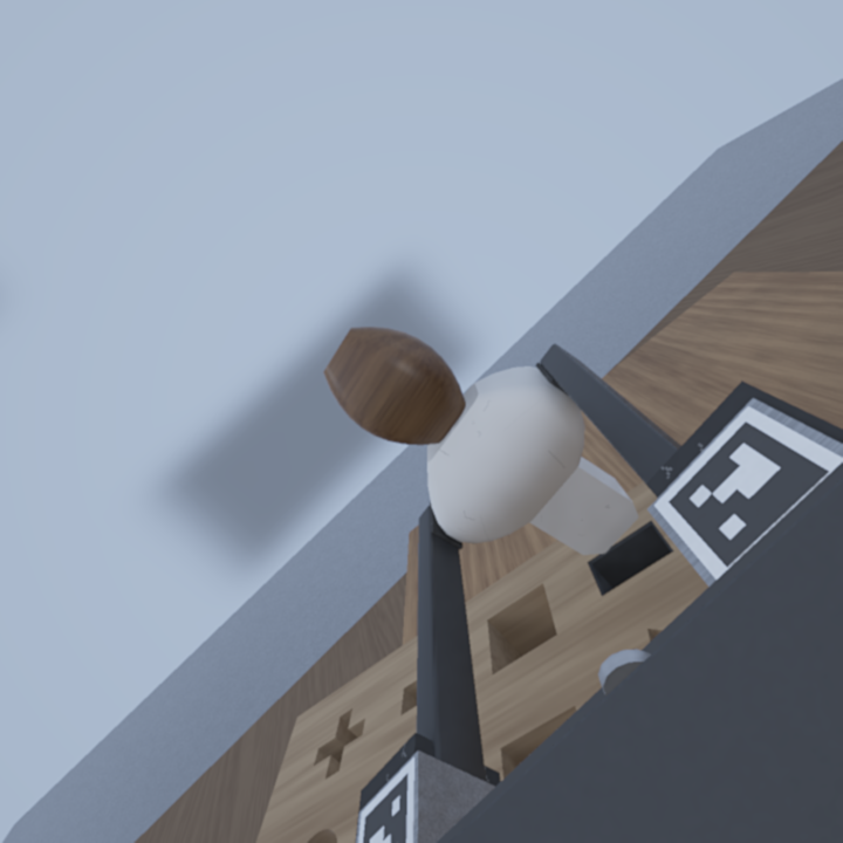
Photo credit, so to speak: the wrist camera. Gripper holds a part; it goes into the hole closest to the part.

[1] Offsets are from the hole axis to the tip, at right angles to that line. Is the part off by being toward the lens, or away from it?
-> Away from the lens, 2.0 mm.

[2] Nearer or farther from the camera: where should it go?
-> nearer

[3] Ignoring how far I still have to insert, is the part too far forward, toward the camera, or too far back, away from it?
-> It's too far back.

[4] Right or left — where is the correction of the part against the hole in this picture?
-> Left

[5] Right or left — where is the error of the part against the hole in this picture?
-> Right

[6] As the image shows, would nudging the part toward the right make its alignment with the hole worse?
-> Yes

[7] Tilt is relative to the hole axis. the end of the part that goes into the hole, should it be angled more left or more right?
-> left

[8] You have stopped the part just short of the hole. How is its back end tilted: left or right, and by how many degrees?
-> Left, 15°

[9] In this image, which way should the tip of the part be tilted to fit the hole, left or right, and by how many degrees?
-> Left, 15 degrees

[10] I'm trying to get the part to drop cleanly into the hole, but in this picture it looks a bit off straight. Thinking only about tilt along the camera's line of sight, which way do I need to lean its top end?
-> Away from the camera

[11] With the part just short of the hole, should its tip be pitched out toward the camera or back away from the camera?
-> Out toward the camera

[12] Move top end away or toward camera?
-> away
